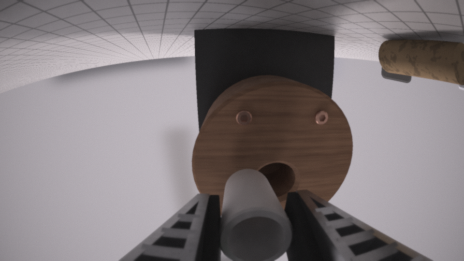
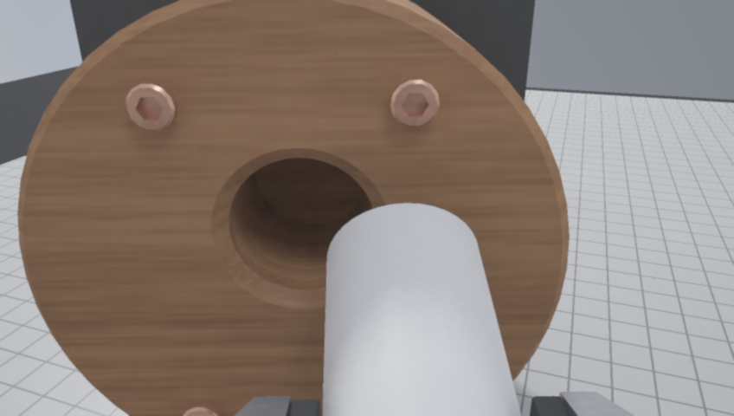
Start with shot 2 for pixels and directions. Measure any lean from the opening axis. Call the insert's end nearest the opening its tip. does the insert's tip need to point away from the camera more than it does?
yes

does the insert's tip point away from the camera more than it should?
no

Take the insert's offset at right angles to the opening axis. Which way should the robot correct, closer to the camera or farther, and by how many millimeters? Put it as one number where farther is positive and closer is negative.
-1 mm

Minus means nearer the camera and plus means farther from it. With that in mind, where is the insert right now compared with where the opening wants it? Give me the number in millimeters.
+1 mm

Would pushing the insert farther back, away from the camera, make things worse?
Yes

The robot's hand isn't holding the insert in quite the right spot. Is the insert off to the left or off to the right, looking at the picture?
It's off to the right.
